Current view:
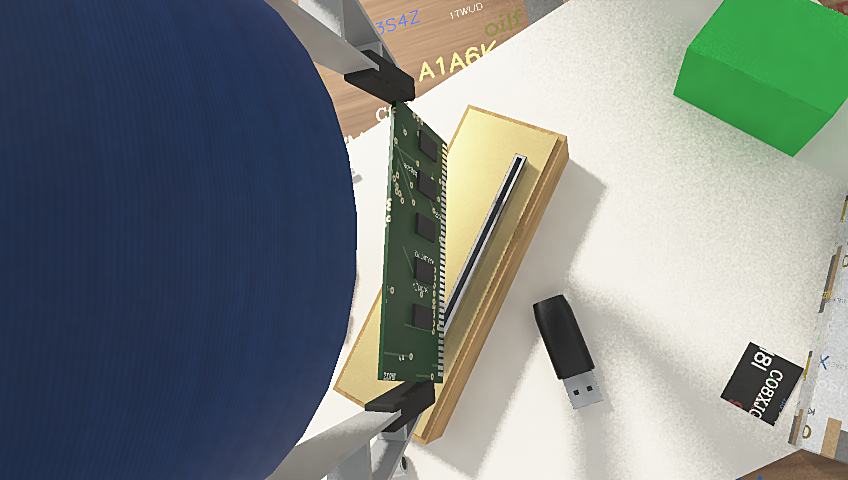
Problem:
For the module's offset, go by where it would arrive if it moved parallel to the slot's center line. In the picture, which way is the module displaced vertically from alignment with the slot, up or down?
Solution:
Down

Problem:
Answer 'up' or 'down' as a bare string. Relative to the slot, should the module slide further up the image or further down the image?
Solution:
up

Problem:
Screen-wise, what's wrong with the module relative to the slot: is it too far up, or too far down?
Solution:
It's too far down on the screen.

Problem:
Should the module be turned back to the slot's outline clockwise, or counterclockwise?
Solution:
clockwise

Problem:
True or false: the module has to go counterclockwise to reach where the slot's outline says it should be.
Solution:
False.

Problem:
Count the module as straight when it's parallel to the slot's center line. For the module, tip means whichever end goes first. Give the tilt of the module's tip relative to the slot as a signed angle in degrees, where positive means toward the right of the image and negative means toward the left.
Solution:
+10.5°

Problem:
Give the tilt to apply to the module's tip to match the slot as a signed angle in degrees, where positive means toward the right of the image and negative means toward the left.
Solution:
-10.5°

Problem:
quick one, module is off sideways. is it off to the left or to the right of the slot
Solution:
to the left

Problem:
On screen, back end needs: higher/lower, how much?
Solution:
Lower, 3.3°
